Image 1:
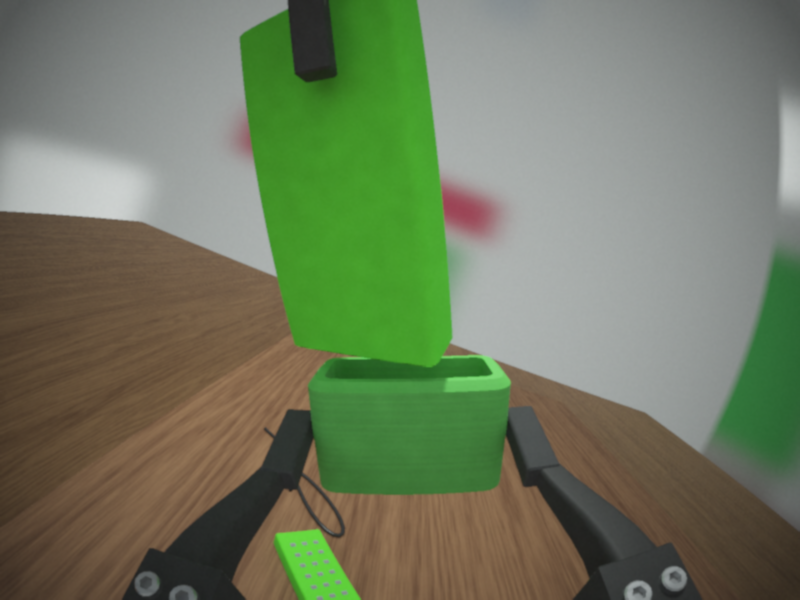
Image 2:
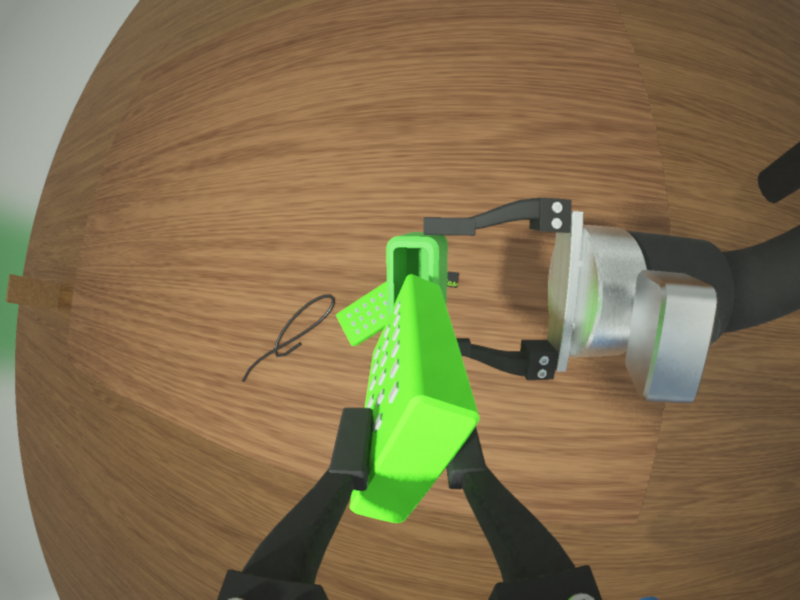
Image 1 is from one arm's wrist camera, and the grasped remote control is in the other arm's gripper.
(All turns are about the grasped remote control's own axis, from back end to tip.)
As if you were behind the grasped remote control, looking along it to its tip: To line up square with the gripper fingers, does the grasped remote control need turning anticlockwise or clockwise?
anticlockwise
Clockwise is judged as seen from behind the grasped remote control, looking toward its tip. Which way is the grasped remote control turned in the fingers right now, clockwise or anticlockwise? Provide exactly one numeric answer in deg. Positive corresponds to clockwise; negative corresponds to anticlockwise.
24
